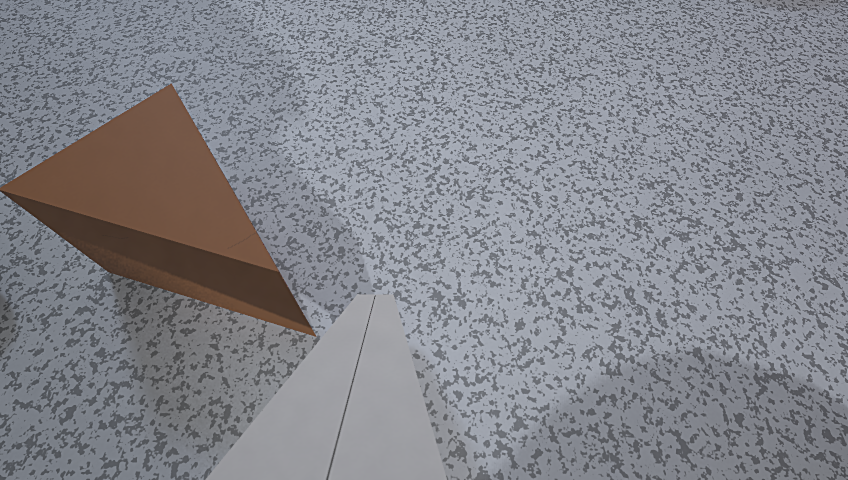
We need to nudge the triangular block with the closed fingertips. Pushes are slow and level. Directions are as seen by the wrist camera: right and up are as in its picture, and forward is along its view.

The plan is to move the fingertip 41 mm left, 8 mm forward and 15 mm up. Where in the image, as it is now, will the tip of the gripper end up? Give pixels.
[237, 259]

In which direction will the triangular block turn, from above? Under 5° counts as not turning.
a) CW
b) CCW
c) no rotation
a
